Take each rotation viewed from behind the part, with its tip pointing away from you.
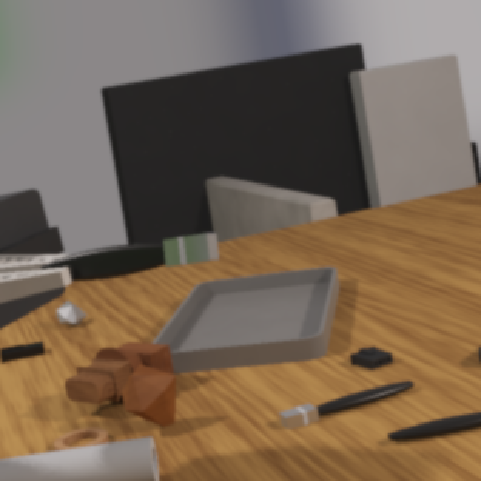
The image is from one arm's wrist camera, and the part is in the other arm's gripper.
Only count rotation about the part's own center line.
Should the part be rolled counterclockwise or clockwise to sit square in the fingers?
Clockwise
